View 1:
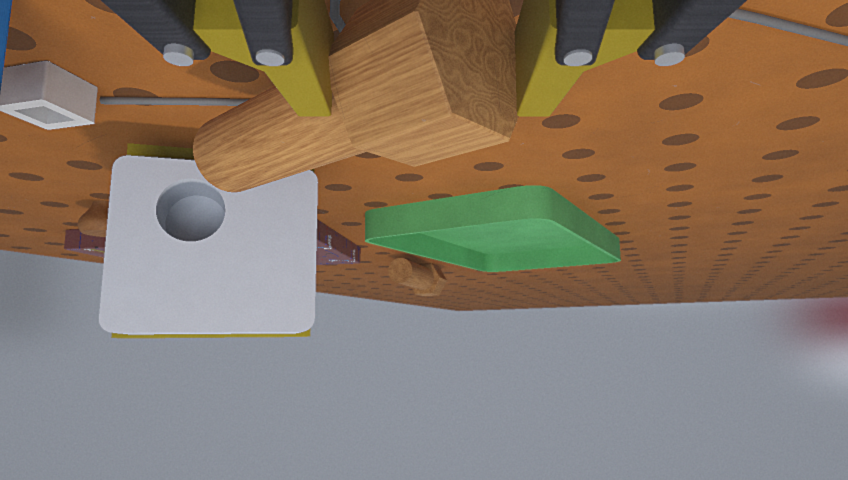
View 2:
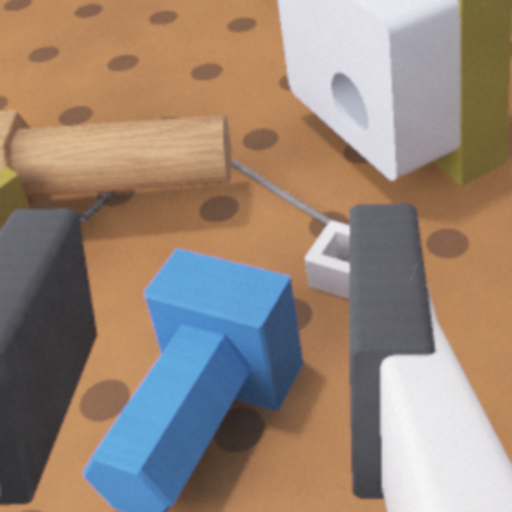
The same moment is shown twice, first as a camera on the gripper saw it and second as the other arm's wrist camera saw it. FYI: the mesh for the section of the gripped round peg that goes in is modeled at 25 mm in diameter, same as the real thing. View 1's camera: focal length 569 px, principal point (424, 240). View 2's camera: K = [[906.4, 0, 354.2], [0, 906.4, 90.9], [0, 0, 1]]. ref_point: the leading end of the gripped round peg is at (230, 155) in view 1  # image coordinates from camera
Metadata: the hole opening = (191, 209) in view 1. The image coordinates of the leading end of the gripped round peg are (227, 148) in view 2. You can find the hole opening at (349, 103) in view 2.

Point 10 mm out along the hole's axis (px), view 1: (188, 203)
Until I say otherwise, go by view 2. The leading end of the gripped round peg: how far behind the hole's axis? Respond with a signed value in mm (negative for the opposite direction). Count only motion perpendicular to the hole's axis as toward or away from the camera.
17.7
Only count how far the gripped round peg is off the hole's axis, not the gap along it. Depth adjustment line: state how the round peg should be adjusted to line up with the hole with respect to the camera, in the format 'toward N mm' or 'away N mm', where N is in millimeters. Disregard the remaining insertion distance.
toward 17.7 mm
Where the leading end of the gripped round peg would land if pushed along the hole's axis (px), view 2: (329, 105)
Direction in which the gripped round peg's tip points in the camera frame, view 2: [1.00, -0.07, 0.03]
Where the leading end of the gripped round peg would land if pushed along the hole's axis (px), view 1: (233, 189)
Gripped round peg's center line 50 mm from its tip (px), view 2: (91, 158)
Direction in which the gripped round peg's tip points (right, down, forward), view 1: [-0.73, 0.11, 0.68]
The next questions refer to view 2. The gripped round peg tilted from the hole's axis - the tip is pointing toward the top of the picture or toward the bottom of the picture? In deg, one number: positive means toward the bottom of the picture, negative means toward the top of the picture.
19
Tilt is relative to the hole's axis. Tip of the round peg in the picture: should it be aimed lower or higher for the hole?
higher
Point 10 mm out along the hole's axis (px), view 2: (326, 113)
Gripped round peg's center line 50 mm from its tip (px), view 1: (321, 116)
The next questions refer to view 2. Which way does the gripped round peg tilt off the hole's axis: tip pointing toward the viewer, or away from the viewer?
Toward
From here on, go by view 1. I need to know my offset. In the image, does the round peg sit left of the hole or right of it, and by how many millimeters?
Right of it, 15.2 mm
